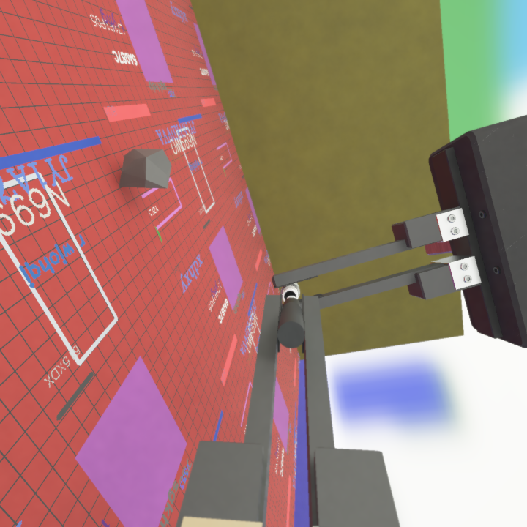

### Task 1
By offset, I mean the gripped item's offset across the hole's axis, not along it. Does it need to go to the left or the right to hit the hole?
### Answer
left
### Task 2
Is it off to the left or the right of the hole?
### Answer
right
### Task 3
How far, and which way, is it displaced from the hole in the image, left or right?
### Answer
1.1 mm right
